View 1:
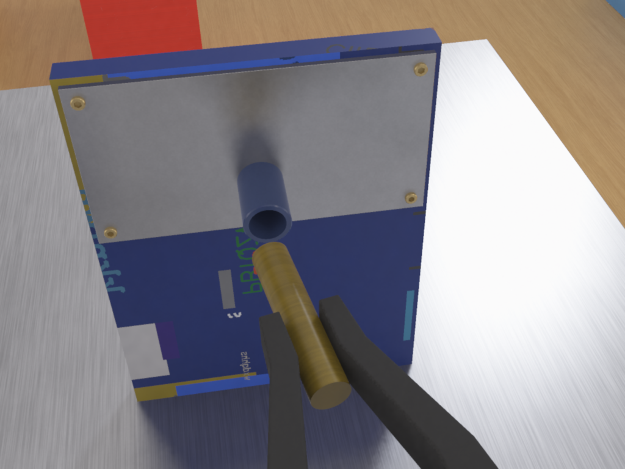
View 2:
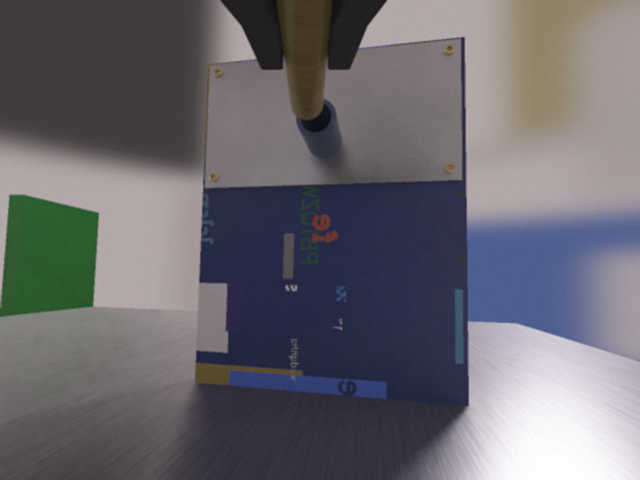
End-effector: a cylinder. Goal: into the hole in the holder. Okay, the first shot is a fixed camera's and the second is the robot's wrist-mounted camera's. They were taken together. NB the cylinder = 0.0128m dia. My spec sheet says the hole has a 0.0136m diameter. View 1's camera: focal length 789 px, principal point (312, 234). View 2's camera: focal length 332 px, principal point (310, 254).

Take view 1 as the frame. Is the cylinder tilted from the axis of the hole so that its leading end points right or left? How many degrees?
left, 10°
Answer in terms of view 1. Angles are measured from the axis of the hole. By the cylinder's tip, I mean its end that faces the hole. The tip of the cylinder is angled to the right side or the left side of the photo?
It is angled to the left side.
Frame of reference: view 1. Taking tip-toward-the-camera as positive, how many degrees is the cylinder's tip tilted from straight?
5 degrees
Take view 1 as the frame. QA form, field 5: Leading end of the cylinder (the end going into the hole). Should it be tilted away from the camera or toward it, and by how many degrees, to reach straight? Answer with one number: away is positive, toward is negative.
5°
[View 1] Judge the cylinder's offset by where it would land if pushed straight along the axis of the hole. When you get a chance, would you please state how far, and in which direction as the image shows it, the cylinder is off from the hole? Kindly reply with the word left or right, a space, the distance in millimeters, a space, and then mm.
left 1.1 mm
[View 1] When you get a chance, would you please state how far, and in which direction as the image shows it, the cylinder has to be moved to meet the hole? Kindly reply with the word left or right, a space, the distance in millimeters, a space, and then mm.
right 1.1 mm
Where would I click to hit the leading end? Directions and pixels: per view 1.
(269, 255)
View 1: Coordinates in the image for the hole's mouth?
(267, 224)
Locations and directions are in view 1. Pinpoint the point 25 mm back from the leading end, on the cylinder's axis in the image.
(292, 308)
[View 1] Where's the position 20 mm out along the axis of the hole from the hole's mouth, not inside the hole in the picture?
(274, 262)
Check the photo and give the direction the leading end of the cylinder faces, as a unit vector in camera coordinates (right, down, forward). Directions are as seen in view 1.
[-0.33, -0.66, 0.67]
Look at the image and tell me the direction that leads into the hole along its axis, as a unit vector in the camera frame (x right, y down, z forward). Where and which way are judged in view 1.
[-0.15, -0.65, 0.75]
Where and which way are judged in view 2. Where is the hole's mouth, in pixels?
(315, 117)
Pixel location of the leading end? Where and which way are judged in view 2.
(306, 103)
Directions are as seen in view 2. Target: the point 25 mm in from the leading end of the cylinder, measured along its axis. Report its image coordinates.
(305, 67)
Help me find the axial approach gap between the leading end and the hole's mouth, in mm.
14.6 mm
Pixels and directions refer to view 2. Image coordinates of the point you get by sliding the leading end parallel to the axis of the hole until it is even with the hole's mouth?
(313, 120)
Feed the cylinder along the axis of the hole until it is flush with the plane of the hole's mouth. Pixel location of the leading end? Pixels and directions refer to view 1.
(265, 228)
